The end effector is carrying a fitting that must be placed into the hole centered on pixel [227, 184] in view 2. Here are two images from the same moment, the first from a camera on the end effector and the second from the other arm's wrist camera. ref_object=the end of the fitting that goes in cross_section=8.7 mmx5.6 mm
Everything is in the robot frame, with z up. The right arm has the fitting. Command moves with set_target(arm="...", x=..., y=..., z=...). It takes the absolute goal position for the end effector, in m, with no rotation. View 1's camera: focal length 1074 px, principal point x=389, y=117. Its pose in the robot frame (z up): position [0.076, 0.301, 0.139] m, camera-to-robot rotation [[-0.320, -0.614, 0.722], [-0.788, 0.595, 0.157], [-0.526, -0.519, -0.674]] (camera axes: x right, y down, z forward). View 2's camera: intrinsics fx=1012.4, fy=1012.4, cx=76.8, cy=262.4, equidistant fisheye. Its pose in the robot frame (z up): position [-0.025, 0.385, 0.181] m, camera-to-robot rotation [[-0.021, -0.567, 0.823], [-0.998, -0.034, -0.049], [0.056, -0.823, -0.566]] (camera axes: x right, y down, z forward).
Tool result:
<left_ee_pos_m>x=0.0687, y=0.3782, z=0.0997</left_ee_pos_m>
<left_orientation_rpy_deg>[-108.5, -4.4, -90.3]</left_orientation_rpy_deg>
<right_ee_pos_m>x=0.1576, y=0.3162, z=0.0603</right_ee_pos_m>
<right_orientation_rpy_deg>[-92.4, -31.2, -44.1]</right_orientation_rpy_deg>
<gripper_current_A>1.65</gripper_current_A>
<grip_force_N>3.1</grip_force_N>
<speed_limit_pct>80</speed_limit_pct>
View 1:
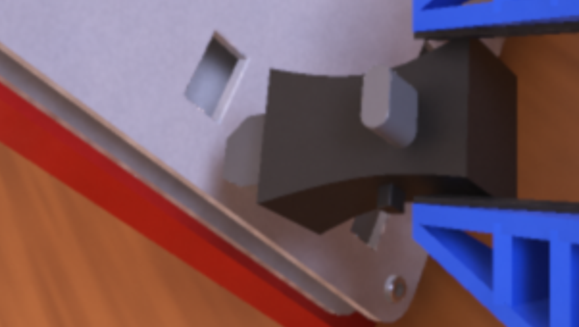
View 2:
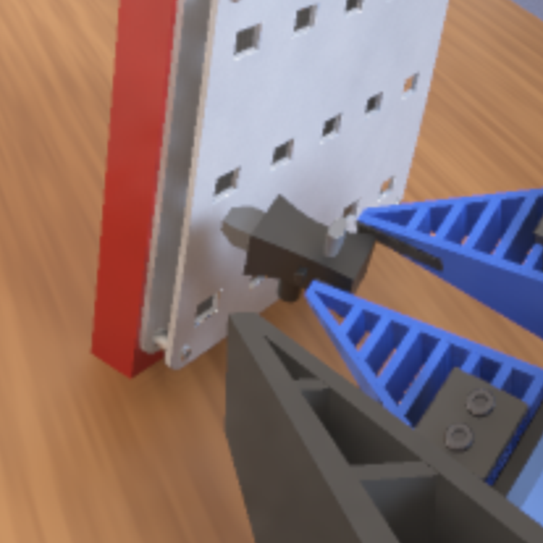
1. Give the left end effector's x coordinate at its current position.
0.0687
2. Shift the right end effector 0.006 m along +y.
set_target(arm="right", x=0.1576, y=0.3222, z=0.0603)
